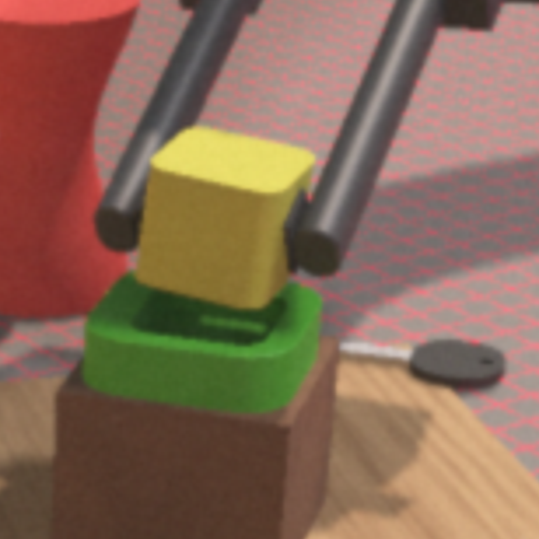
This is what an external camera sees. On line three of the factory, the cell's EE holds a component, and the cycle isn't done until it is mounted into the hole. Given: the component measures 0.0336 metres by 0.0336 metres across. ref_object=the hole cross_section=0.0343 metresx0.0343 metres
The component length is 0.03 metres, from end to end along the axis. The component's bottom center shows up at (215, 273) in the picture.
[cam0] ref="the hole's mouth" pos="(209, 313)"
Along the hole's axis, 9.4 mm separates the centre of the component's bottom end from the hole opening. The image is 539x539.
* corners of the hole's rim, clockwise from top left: (161, 280), (294, 297), (261, 349), (123, 330)
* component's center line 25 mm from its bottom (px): (230, 178)
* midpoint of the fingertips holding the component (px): (213, 243)
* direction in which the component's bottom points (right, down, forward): [-0.04, 0.85, 0.53]
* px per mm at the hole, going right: 4.1
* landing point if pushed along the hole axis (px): (213, 308)
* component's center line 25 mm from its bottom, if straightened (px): (221, 176)
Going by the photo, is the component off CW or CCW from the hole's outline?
It's off 4.7° CW.
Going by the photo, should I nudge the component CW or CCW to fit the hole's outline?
Nudge it 4.7° CCW.
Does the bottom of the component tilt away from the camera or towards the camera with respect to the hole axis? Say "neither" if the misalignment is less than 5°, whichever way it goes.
neither
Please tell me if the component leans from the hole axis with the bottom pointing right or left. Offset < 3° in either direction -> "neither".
left
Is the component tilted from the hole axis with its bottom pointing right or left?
left
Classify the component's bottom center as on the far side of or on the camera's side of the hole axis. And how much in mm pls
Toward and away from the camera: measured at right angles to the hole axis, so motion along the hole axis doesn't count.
Unclear from this view: somewhere between 1.0 mm to the far side and 11.0 mm to the far side. A closer look or another angle would help.
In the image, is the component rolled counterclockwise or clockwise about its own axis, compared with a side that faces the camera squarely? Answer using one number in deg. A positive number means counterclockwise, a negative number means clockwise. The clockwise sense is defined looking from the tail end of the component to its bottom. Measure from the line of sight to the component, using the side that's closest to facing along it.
-15.9
